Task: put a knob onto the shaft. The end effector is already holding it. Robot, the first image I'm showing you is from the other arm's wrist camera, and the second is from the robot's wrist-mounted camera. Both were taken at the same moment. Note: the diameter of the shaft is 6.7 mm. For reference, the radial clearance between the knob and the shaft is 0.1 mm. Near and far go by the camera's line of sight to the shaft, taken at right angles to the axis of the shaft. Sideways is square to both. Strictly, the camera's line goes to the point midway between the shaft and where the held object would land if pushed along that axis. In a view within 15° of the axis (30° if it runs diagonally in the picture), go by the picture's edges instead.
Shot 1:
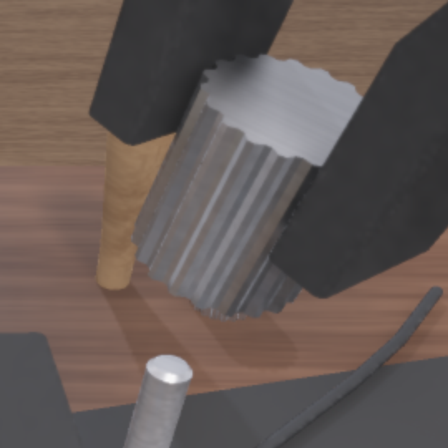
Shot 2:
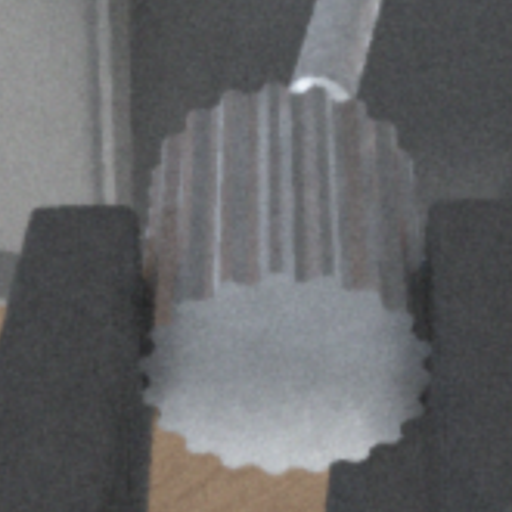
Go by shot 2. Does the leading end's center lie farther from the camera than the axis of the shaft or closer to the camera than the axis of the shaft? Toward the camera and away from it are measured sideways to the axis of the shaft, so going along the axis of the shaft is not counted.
Closer
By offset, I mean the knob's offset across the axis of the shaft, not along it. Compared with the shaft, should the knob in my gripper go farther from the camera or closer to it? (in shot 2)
It should go farther from the camera.
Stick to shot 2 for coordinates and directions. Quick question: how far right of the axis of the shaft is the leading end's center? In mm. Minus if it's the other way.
-1.0
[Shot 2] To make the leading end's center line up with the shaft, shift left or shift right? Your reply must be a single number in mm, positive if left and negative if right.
-1.0
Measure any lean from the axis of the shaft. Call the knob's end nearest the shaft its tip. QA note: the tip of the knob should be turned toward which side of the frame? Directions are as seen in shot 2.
Right
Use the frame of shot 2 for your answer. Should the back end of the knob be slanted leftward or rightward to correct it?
It should be slanted leftward.
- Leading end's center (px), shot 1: (215, 258)
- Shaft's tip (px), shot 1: (170, 364)
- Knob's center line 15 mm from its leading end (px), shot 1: (264, 167)
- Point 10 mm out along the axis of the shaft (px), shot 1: (188, 307)
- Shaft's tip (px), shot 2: (317, 109)
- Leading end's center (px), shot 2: (283, 189)
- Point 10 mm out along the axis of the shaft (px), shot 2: (299, 172)
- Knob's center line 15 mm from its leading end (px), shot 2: (285, 304)
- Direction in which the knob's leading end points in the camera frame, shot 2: [-0.01, -0.74, 0.67]
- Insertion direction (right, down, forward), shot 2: [0.19, -0.73, 0.66]
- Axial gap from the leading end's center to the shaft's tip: 16.8 mm
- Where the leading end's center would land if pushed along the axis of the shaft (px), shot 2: (315, 81)
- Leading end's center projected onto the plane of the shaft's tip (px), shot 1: (184, 356)
